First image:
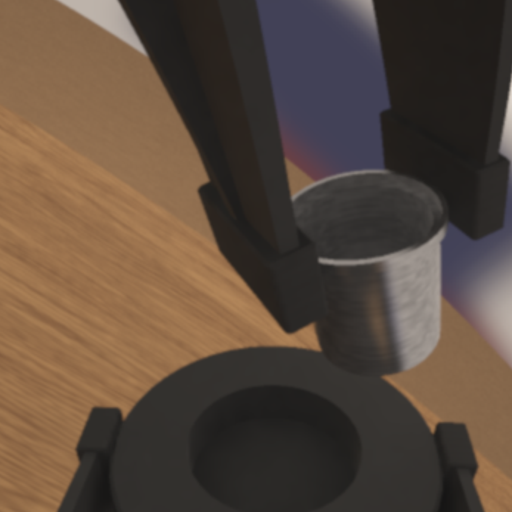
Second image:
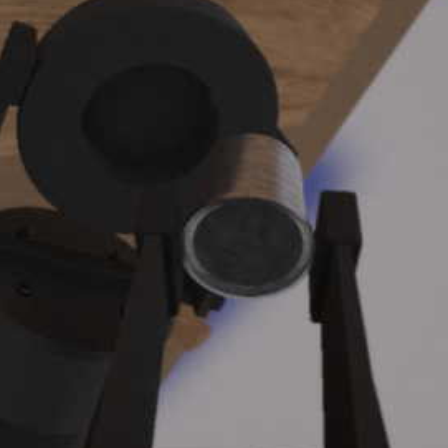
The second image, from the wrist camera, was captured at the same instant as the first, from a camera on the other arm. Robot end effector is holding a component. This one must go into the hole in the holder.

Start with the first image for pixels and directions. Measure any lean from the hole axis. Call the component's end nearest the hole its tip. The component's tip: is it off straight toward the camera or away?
Away, by 10°.
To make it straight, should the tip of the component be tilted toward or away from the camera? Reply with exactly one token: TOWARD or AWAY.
TOWARD
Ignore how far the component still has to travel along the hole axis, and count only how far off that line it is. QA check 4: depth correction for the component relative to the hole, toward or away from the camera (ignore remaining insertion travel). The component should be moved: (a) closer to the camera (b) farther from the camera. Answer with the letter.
a
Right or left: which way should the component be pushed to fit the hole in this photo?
It should be pushed to the left.
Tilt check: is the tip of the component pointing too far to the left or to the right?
right
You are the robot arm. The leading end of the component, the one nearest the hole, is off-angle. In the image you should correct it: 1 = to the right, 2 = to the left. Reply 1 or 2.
2
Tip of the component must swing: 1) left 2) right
1
